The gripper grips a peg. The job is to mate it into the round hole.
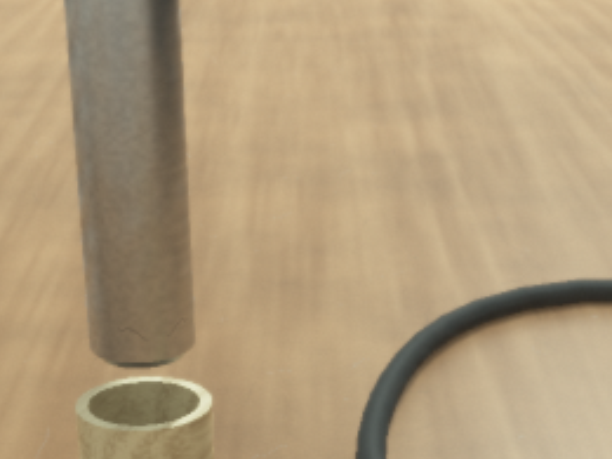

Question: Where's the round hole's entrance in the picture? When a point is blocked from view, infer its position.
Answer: (143,402)
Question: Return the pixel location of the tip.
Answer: (143,352)
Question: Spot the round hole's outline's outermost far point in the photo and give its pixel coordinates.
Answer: (142,381)
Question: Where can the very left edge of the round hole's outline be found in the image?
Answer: (87,405)
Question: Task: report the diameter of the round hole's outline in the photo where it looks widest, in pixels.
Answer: 112
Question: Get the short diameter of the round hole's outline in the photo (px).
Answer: 44
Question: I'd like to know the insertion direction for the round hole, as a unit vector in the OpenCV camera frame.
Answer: [0.03, 0.91, 0.41]
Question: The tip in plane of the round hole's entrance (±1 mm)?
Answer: no
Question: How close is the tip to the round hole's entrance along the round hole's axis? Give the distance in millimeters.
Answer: 7.5 mm
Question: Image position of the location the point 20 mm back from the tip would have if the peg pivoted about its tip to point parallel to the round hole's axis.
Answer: (135,209)
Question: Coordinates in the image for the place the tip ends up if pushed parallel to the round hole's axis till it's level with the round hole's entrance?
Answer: (145,403)
